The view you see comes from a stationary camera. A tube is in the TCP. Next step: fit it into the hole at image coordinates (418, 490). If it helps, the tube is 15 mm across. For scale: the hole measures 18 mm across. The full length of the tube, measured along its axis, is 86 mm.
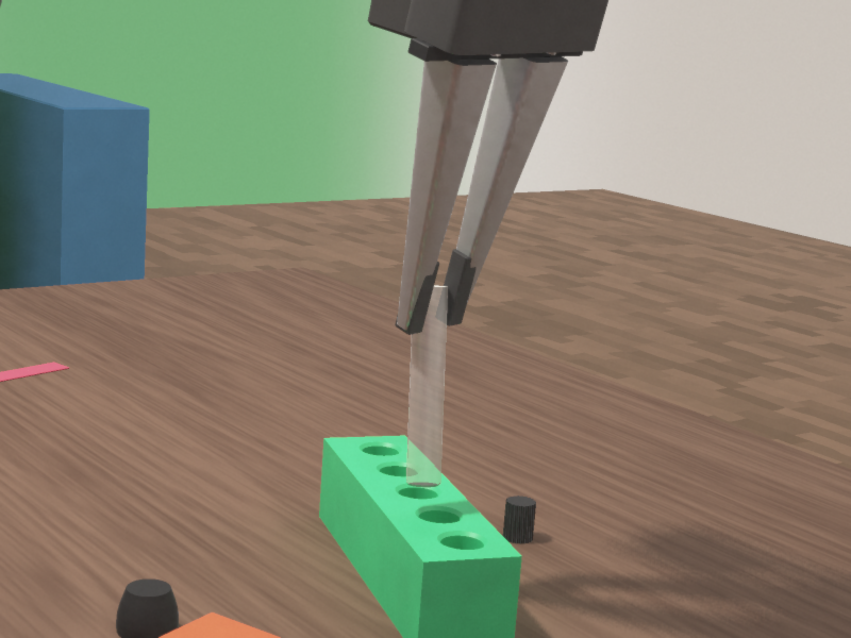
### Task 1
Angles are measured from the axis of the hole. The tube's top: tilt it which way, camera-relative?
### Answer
Toward the camera.
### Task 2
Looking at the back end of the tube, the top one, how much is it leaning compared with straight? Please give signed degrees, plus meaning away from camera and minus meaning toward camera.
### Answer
+9.9°
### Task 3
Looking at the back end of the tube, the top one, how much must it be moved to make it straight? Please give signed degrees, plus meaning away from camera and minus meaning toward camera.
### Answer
-9.9°
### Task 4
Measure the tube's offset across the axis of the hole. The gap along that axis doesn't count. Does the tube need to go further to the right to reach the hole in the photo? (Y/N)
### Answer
N
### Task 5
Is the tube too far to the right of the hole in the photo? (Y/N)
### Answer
Y
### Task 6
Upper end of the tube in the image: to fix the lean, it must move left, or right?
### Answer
right
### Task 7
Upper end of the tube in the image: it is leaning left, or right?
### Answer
left
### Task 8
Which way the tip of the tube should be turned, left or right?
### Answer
It should be turned to the left.
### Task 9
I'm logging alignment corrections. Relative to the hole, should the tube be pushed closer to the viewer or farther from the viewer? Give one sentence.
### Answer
It should be pushed farther from the viewer.
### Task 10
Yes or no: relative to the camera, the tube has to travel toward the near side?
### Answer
No
